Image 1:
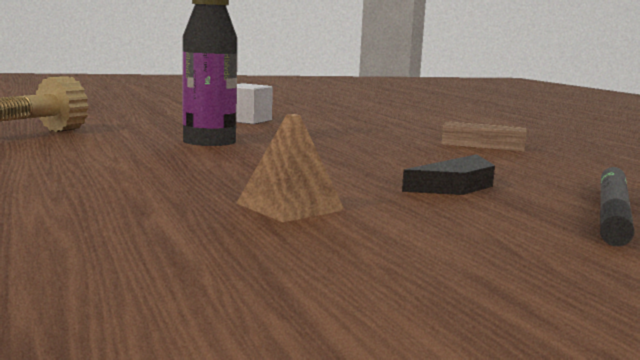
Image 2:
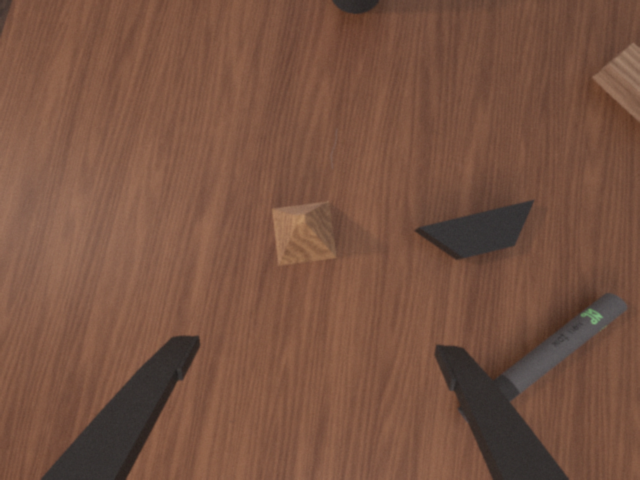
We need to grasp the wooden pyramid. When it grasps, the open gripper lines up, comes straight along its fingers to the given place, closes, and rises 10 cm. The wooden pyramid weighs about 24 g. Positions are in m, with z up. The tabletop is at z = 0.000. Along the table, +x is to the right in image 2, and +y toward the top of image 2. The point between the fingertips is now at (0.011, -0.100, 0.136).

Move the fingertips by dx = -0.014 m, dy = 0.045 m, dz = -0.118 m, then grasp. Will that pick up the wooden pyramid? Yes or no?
No

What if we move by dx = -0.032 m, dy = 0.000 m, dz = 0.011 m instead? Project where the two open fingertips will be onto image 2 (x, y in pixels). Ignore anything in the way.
(94, 344) and (349, 354)

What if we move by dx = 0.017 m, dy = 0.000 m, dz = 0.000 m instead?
(246, 340) and (480, 349)

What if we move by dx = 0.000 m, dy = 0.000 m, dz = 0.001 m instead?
(199, 340) and (435, 349)

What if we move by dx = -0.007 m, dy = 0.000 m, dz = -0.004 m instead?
(185, 339) and (413, 347)

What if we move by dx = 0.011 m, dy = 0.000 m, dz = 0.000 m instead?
(231, 340) and (465, 349)

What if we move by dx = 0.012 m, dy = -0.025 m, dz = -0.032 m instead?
(248, 387) and (441, 394)
